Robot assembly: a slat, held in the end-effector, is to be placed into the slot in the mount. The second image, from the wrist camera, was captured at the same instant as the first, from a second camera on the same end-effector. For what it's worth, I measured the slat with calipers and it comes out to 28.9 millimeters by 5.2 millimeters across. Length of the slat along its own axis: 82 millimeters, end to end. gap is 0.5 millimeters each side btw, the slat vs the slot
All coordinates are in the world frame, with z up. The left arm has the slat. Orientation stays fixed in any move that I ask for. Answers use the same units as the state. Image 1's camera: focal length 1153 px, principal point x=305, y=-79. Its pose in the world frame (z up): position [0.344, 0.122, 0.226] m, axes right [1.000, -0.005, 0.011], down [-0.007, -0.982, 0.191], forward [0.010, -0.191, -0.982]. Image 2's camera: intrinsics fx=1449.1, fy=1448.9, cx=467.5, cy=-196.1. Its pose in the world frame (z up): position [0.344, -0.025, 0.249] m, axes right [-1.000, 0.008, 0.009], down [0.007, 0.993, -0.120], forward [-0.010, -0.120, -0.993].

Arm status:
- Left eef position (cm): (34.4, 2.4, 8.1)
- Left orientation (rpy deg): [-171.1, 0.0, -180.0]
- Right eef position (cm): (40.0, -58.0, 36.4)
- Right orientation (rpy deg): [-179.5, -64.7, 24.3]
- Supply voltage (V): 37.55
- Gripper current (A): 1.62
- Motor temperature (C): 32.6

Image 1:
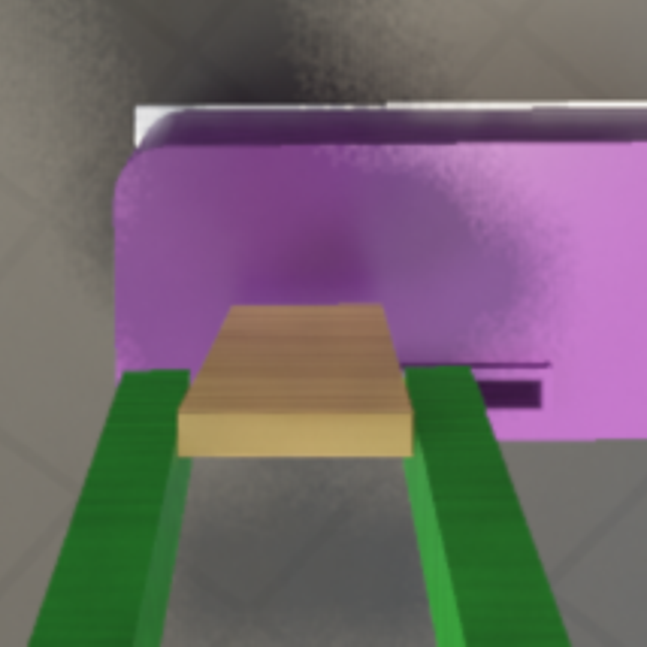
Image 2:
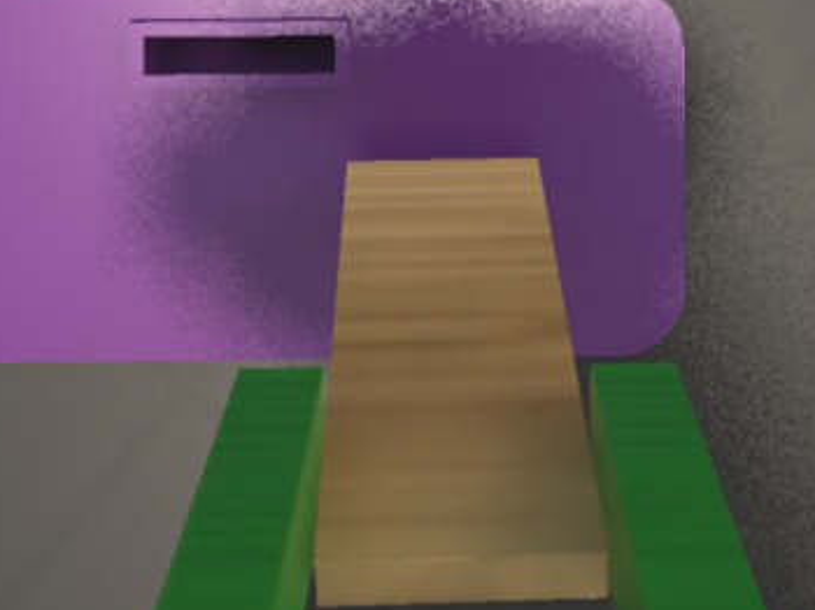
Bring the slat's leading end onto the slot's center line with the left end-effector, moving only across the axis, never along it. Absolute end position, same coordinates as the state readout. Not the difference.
(37.6, 0.7, 8.4)

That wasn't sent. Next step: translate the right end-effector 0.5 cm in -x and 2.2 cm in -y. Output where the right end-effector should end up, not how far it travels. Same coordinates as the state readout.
(39.5, -60.2, 36.4)
